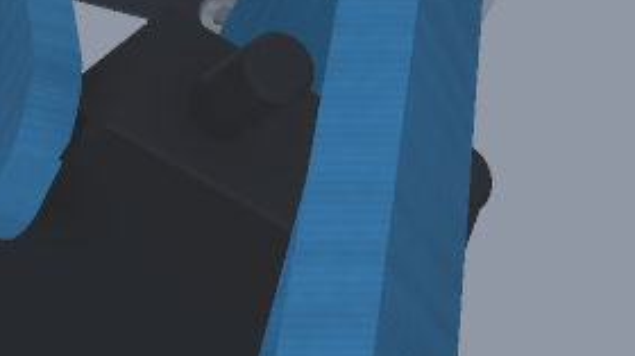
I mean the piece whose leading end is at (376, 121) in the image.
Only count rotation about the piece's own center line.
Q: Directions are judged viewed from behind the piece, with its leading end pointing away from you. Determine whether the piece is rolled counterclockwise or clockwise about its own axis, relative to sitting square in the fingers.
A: Counterclockwise
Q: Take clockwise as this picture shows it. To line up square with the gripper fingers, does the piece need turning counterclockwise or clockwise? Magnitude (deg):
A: Counterclockwise, 18 degrees
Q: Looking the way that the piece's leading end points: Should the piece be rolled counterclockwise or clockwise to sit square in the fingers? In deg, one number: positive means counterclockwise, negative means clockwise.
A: -18
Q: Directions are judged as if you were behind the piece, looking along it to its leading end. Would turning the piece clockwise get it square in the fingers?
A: Yes
